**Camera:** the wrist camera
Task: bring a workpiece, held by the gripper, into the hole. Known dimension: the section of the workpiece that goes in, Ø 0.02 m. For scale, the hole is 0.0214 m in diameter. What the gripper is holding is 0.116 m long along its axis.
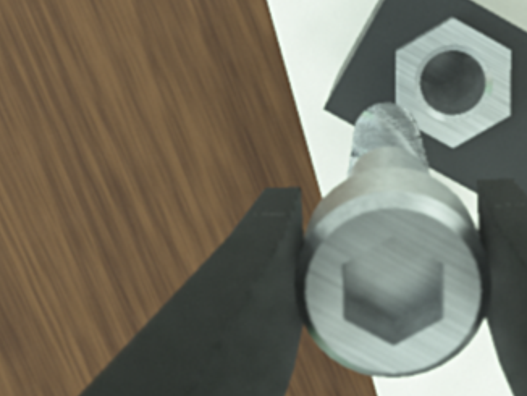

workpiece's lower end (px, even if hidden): (386, 133)
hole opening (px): (453, 83)
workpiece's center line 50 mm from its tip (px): (388, 177)
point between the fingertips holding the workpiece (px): (390, 243)
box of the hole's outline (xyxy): [420, 51, 486, 116]
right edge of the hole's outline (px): (486, 83)
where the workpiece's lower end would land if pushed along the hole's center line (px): (385, 122)
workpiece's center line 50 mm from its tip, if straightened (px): (387, 177)
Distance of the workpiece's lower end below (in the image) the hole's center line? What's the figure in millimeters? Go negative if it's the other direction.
12.6
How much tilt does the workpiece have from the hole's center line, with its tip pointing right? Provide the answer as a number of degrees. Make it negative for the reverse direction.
0
